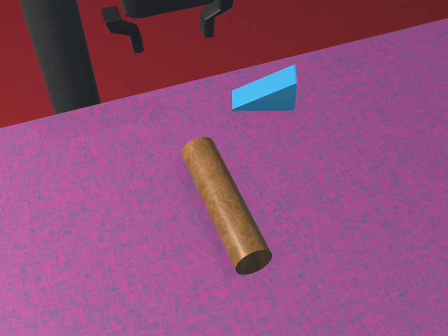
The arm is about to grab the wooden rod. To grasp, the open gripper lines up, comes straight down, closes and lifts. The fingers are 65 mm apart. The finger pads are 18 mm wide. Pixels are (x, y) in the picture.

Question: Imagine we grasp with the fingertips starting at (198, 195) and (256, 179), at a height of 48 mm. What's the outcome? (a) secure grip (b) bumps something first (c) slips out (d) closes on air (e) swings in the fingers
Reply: d
